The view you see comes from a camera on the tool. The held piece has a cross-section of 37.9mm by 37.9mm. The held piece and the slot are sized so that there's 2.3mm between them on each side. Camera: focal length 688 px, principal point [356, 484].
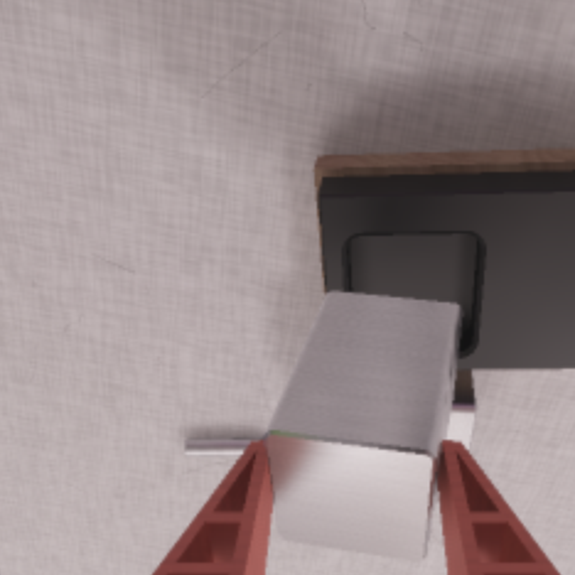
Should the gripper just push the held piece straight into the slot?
No. Swing the held piece's rear end 9° right and 4° towards the camera, pivoting on its tip. Turn it 2° counterclockwise, as seen from its rear end. Move the held piece 6 mm right and 3 mm away from the camera. Then slide it straight in.
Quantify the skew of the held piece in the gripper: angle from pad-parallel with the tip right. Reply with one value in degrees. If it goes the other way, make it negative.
12
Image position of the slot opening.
[412, 299]
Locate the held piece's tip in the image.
[391, 353]
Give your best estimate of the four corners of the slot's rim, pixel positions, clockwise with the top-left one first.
[345, 238], [482, 235], [472, 354], [352, 355]
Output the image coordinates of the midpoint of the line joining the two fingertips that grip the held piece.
[356, 463]
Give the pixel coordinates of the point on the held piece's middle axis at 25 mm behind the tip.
[375, 409]
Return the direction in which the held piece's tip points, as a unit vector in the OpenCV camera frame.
[0.20, -0.71, 0.67]
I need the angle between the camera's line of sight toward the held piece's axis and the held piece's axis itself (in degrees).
37
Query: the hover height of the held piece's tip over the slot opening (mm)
40
